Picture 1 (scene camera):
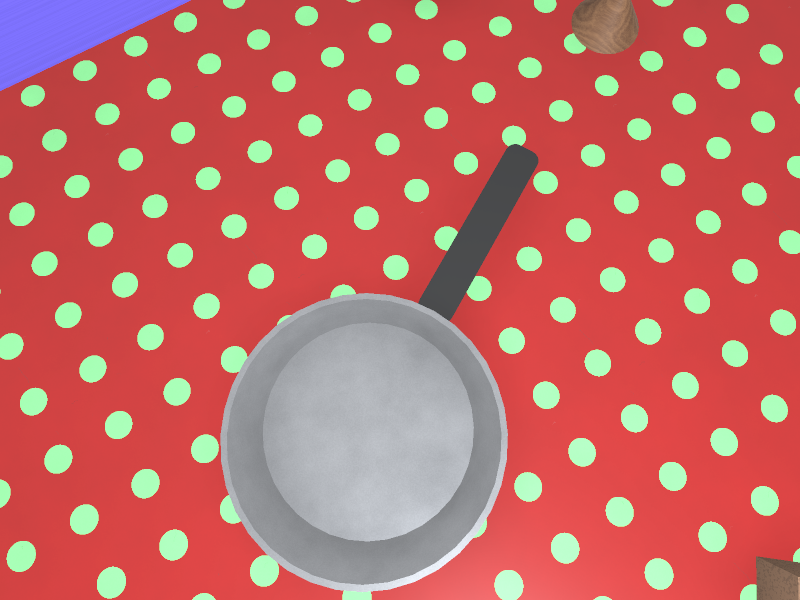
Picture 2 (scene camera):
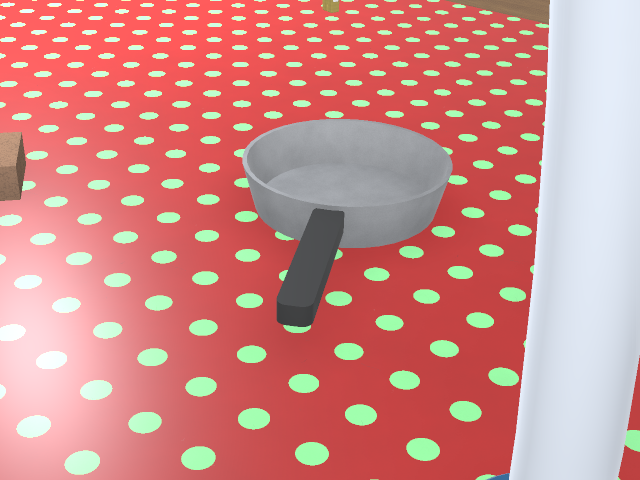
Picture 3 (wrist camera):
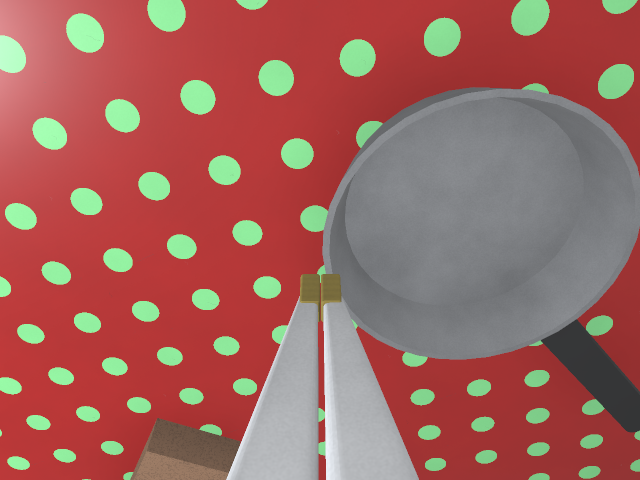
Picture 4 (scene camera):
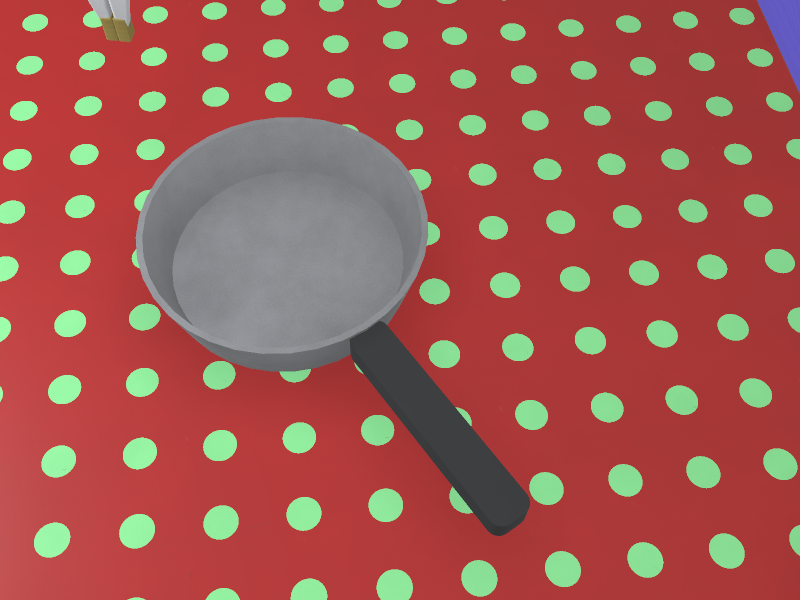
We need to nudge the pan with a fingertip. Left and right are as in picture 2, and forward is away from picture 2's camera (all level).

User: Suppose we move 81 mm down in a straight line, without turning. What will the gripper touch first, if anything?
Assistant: Nothing
